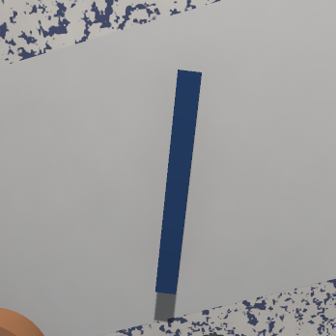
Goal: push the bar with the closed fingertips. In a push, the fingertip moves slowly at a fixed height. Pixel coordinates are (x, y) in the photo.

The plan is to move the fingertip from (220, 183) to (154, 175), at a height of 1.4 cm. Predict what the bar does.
It slides, and turns counterclockwise by about 20° (seen from above).
